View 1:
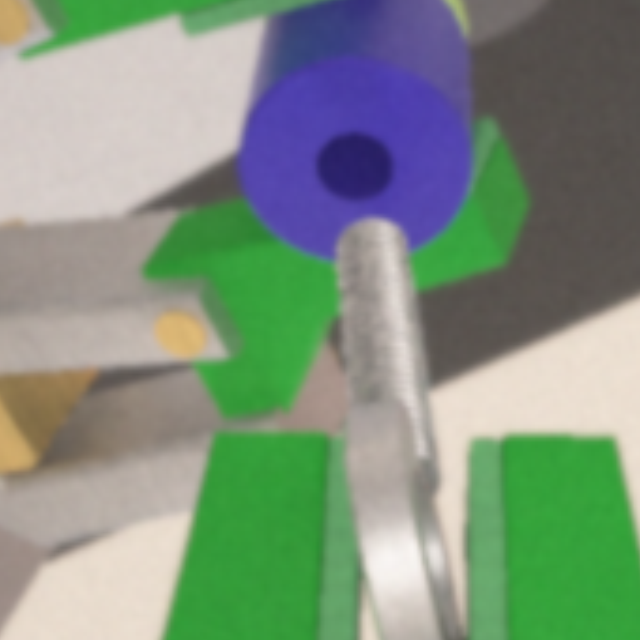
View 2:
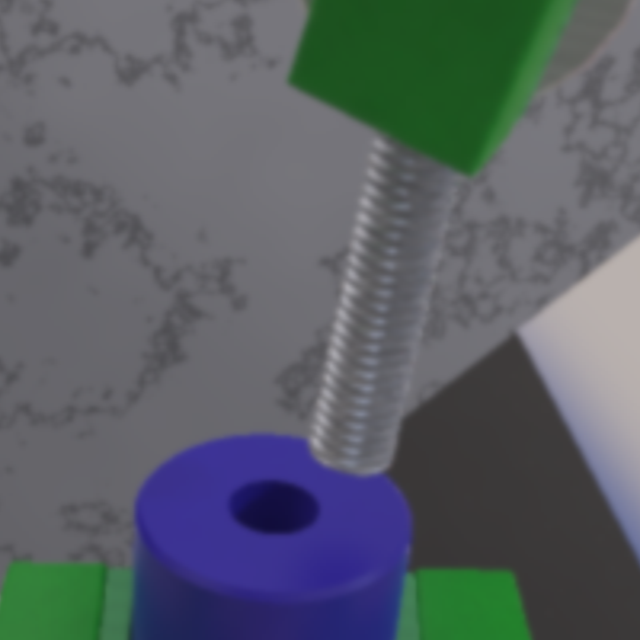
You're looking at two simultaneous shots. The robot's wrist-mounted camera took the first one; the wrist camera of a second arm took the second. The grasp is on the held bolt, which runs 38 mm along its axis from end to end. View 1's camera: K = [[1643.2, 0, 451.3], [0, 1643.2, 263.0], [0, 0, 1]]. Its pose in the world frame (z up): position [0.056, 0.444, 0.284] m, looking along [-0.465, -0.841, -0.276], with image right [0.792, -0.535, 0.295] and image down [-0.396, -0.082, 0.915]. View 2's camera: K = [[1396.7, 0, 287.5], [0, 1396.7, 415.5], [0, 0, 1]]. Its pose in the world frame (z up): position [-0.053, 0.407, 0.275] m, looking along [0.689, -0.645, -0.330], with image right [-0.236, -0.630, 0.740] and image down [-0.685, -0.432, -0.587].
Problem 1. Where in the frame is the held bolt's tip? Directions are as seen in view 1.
(371, 246)
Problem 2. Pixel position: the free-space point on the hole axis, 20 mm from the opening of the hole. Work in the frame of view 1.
(341, 329)
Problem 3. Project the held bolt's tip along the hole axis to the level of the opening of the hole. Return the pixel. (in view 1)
(373, 215)
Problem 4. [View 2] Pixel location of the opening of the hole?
(274, 506)
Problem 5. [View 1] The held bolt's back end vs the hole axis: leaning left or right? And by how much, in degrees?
6° right
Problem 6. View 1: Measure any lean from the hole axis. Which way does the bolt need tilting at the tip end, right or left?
Right
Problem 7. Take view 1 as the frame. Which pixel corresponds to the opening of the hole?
(355, 167)
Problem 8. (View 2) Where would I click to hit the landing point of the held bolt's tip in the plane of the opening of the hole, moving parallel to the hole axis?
(342, 514)
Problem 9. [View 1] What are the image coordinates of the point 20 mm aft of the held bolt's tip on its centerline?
(394, 443)
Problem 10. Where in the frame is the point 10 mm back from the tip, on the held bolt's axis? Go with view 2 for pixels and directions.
(385, 295)
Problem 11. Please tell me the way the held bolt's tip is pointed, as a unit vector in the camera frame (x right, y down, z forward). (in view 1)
[-0.11, -0.59, 0.80]
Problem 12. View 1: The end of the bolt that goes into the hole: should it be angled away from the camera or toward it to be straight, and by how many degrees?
Away from the camera, 4°
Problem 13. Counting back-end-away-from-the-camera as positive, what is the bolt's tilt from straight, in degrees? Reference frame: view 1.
4 degrees
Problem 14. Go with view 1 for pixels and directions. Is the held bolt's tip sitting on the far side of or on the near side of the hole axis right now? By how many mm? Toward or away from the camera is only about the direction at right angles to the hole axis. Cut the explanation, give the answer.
3.8 mm to the far side
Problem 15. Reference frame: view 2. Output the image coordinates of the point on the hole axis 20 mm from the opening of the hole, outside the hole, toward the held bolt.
(299, 191)
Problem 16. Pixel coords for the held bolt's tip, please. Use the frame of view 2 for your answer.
(349, 454)
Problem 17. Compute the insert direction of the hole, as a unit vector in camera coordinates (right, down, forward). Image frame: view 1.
[-0.01, -0.53, 0.85]
